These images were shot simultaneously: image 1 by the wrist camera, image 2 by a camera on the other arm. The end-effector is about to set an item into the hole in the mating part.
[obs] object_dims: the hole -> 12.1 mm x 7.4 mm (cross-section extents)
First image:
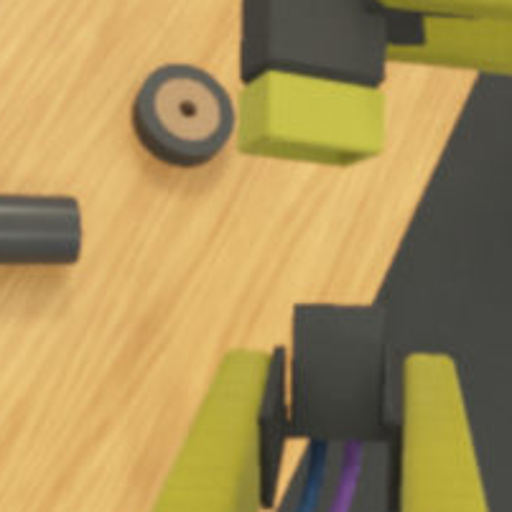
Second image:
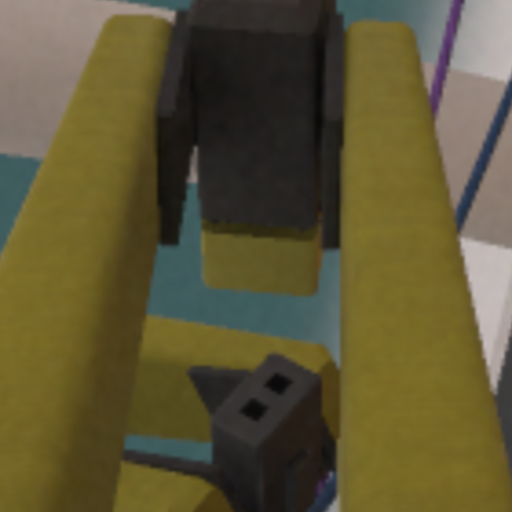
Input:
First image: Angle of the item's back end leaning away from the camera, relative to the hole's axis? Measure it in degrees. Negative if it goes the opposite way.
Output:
0
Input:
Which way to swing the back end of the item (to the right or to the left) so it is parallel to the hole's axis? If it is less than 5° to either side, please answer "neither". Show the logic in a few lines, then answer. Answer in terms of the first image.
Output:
Leading end at [340, 305]
10 mm back along its center line: [337, 386]
If it were straight, that would be at [337, 386]
The difference has a component of 0.0 px to the left
At about 8.06 px/mm, that's 0.0 / 8.06 = 0.0 mm
Its back end leans asin(0.0 / 10) = 0° that way
So: neither
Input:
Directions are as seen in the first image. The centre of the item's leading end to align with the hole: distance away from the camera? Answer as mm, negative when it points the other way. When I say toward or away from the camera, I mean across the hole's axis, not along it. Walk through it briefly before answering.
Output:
The first image: leading end at [340, 305], hole at [309, 153]
The second image: leading end at [266, 396], hole at [271, 237]
Let g be the gap along the axis, d the offset away from the first image's camera, and s the offset to the right in the first image
s ≈ 4.3 mm
In the first image it looks 18.3 mm out along the axis: 0.98 g + 0.21 d = 18.3
In the second image it looks -0.9 mm across the axis (right is positive): 0.83 d - 0.56 s = -0.9
Solving: g = 18.3 mm, d = 1.8 mm
So: -1.8
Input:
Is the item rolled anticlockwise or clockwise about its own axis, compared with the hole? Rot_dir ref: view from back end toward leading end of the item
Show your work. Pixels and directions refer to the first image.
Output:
Across its leading end, its midline runs from [294, 304] to [386, 307]
Matched to the hole, that would run from [298, 302] to [380, 308]
So it's rolled about 28° anticlockwise
So: Anticlockwise
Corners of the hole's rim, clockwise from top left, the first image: [252, 153], [275, 141], [367, 154], [341, 165]
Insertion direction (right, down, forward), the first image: [0.03, -1.00, 0.02]
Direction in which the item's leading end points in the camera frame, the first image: [0.03, -1.00, 0.02]
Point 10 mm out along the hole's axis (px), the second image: [273, 307]
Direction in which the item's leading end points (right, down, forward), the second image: [0.00, -0.77, -0.64]
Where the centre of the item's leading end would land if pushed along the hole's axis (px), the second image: [262, 271]
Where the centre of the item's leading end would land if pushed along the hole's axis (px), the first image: [344, 158]
